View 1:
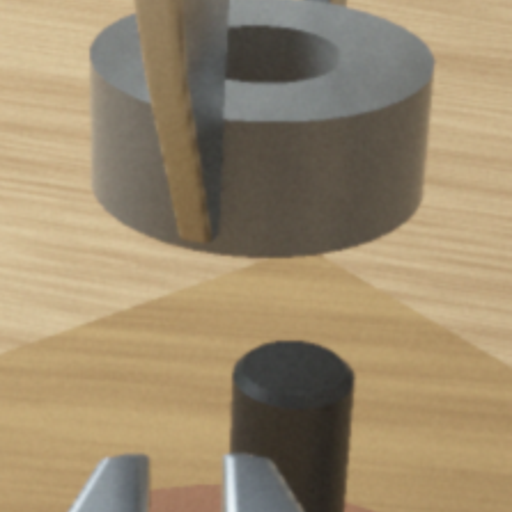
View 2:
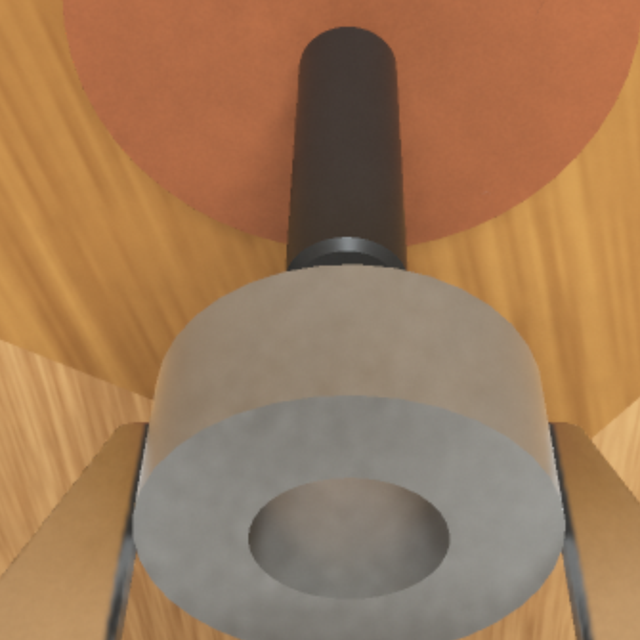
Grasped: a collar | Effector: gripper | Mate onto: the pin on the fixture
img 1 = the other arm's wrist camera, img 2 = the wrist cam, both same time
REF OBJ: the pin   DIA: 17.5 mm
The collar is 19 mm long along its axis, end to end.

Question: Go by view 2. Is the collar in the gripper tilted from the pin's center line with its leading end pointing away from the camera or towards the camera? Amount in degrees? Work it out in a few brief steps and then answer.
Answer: If it were straight, the collar would be seen about 48° from end-on
It's seen about 48° from end-on
Its rear end leans 48 - 48 = 0°
=> 0°
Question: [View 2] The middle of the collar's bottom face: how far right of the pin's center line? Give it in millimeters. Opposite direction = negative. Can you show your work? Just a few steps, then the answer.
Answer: Leading end at (349, 408), pin at (346, 291)
Gap along the axis ≈ 27.9 mm
Pushed straight on, it lands at (349, 253)
Its miss has a component of 3.1 px right
Scale that way ≈ 7.25 px/mm
Offset = 3.1 / 7.25 = 0.4 mm
=> 0.4
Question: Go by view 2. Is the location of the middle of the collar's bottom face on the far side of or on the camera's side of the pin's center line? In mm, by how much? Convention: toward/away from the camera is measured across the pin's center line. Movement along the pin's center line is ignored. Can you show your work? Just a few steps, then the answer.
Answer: View 2: leading end at (349, 408), pin at (346, 291)
View 1: leading end at (256, 181), pin at (294, 367)
Let g be the gap along the axis, d the offset away from view 2's camera, and s the offset to the right in view 2
s ≈ 0.4 mm
In view 2 it looks 13.7 mm out along the axis: 0.68 g + 0.74 d = 13.7
In view 1 it looks 24.9 mm out along the axis: 0.85 g - 0.14 d + 0.51 s = 24.9
Solving: g = 27.9 mm, d = -7.1 mm
=> Camera's side, 7.1 mm
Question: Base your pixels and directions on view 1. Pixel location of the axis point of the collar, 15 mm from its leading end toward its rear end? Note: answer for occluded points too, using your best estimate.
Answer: (260, 79)
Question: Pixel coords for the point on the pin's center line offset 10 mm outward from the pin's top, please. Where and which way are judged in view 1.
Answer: (297, 306)
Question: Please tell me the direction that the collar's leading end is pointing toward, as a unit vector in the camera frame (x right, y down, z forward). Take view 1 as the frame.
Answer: [-0.02, 0.90, 0.44]
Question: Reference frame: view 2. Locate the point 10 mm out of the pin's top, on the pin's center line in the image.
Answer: (346, 341)
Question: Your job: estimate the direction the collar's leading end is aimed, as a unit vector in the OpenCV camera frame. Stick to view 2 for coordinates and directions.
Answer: [0.00, -0.64, 0.77]
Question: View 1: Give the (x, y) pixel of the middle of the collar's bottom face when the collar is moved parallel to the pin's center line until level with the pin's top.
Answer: (248, 355)
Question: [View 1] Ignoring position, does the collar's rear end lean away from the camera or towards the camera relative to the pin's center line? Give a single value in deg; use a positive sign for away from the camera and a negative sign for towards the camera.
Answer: 0
